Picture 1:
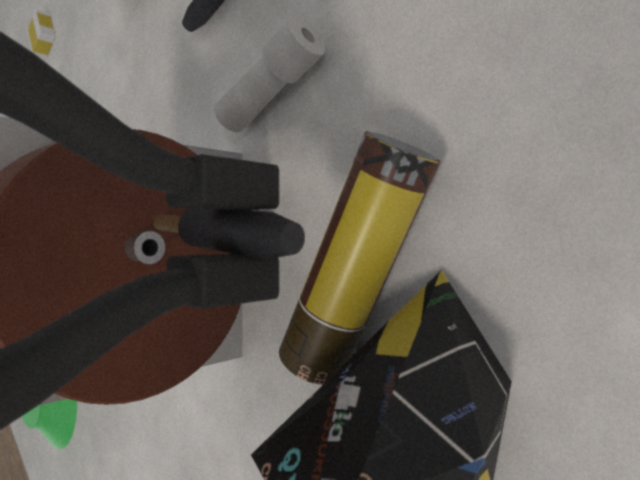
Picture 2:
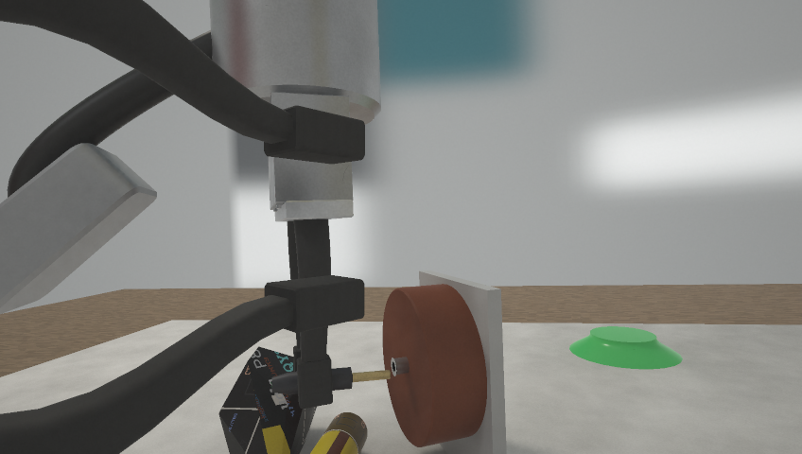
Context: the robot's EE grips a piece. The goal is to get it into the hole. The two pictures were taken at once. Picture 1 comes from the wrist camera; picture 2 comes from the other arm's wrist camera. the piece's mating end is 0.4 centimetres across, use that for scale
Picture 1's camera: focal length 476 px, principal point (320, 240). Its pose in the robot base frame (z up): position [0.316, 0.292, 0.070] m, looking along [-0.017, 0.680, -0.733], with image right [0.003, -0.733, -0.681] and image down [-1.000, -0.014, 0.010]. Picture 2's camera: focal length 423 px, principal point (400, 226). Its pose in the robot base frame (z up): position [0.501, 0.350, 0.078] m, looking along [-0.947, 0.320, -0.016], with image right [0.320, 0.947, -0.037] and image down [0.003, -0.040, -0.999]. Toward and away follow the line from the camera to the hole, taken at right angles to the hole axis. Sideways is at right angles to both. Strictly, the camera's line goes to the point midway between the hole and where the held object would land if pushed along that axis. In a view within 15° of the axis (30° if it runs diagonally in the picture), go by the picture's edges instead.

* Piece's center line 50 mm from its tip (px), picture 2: (275, 384)
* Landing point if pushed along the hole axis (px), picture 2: (398, 373)
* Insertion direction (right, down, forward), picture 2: [0.95, -0.04, 0.32]
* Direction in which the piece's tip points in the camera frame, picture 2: [0.97, 0.00, 0.25]
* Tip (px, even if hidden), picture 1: (159, 222)
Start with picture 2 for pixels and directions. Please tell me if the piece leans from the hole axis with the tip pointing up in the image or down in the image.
Down
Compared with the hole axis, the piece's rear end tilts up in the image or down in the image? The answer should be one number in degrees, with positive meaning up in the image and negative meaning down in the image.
3.6
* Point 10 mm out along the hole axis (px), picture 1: (169, 248)
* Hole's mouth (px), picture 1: (149, 247)
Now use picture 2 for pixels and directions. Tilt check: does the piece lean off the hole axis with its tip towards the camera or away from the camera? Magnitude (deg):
Towards, 3.0 deg
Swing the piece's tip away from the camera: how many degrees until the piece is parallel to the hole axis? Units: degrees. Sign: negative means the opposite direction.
3.0
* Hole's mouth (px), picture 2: (393, 366)
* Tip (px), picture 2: (390, 374)
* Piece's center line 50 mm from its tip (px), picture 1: (288, 237)
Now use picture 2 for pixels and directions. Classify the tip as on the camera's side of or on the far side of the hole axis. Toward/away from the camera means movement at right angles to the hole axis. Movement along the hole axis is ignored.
Camera's side
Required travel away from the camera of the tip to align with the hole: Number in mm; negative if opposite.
5.9
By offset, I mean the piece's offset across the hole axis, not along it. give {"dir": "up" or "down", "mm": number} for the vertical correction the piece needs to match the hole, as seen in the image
{"dir": "up", "mm": 3.0}
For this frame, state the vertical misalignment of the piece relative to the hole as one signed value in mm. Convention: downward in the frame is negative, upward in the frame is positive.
-3.0 mm
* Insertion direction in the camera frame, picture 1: [-0.73, -0.01, 0.68]
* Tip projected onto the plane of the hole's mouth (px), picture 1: (152, 222)
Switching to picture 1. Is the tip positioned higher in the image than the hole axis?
Yes
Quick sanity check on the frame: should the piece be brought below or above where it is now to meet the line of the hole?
Below
